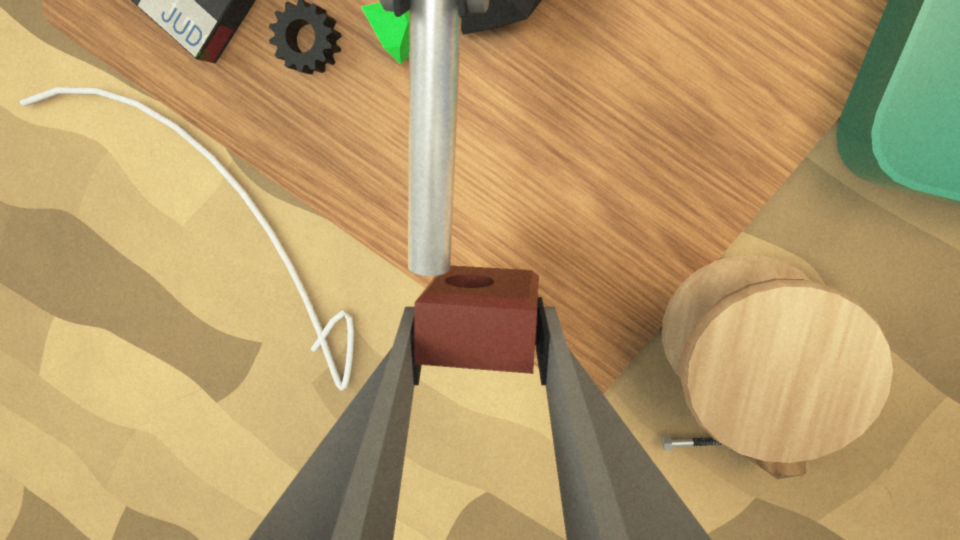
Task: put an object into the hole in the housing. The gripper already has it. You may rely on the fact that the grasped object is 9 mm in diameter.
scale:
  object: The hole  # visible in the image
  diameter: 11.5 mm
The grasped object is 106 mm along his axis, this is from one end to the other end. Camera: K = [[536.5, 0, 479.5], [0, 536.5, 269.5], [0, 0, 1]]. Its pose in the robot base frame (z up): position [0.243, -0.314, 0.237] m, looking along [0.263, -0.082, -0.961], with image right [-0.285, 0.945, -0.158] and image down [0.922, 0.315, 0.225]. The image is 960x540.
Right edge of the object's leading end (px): (450, 267)
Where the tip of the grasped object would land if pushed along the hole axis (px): (429, 291)

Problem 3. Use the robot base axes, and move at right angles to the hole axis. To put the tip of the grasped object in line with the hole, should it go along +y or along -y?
+y

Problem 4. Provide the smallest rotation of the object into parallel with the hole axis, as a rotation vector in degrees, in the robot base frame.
[3, -10, 4]
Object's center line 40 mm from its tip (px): (434, 64)
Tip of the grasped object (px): (429, 266)
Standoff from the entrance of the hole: 0.55 cm

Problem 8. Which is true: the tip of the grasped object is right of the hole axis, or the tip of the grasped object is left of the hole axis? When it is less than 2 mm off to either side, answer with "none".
Left

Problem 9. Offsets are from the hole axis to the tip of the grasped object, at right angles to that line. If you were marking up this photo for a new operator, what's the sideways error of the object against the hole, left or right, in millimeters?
Left, 8.9 mm
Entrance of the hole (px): (469, 280)
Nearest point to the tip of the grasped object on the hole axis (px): (469, 257)
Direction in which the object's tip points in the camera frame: [-0.06, 0.90, 0.44]

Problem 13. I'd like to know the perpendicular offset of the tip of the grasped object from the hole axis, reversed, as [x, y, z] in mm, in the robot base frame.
[-2.0, 6.6, -10.4]

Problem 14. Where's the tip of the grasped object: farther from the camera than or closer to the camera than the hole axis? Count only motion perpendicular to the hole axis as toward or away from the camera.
Closer

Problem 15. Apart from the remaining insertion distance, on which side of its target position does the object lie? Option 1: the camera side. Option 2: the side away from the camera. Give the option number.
1
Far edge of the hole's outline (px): (468, 274)

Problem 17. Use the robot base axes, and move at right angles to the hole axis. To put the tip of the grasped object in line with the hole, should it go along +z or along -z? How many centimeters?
-z, 1.04 cm

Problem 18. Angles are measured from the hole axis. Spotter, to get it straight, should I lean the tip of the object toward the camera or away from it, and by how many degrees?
Toward the camera, 11°

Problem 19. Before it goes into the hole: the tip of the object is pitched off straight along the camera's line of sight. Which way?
Away from the lens

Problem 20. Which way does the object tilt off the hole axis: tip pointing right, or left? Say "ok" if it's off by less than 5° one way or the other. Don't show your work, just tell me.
ok
